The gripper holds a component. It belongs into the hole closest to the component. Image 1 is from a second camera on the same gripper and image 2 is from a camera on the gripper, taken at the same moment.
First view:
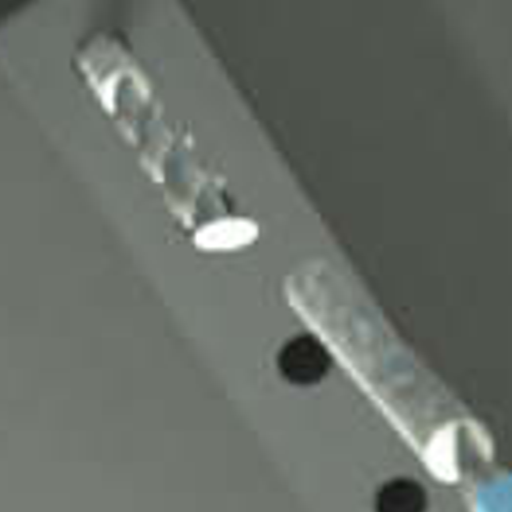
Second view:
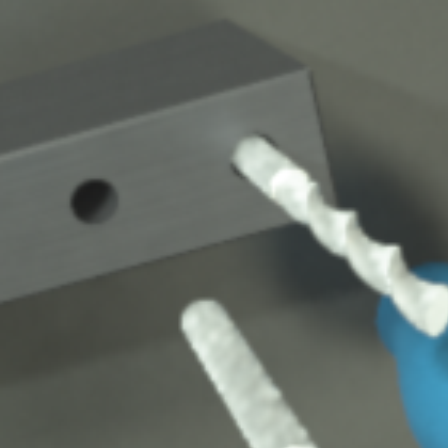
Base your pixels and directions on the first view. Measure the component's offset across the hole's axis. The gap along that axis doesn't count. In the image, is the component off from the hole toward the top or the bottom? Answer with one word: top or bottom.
top
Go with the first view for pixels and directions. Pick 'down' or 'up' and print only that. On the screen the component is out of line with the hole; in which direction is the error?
up
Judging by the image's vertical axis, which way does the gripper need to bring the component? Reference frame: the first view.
Down
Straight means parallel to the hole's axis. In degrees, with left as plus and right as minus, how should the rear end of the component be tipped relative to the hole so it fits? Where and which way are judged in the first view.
+3°
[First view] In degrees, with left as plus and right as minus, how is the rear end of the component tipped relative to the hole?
-3°
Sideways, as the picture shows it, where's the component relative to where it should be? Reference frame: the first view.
Too far right
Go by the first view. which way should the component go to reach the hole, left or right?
left
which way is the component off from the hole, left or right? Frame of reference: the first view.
right
